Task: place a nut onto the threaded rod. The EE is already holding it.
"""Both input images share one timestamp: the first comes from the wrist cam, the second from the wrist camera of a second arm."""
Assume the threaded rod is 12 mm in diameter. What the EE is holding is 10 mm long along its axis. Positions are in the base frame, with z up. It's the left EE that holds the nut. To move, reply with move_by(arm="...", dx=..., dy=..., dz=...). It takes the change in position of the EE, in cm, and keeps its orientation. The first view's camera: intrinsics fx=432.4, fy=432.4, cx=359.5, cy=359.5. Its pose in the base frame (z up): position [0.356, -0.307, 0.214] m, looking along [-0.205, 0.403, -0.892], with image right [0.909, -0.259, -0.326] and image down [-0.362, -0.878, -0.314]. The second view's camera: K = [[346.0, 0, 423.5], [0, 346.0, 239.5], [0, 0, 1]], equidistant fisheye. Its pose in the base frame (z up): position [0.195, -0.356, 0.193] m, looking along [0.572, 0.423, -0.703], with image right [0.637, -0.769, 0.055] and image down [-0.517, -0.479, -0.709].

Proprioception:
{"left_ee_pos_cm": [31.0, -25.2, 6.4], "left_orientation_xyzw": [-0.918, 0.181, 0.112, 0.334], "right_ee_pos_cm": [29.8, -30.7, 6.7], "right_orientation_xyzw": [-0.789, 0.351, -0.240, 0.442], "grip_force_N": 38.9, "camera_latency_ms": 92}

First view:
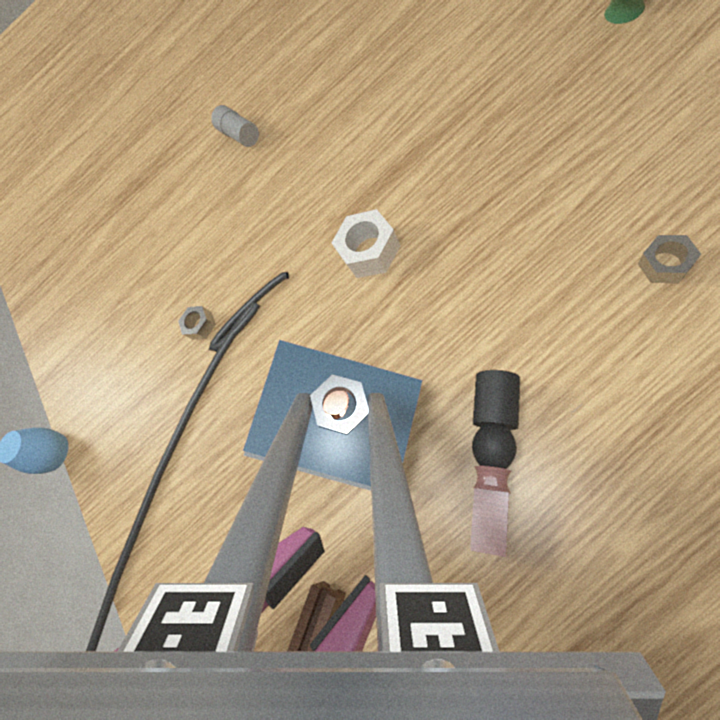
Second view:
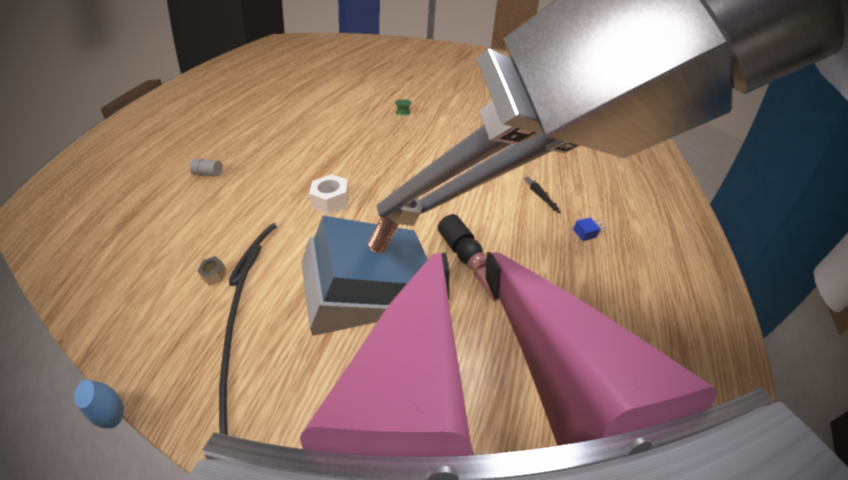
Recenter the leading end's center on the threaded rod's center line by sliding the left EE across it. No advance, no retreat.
move_by(arm="left", dx=-0.1, dy=0.3, dz=0.1)

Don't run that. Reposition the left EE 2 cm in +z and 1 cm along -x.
move_by(arm="left", dx=-1.0, dy=0.0, dz=2.0)

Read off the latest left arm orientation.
[-0.918, 0.181, 0.112, 0.334]
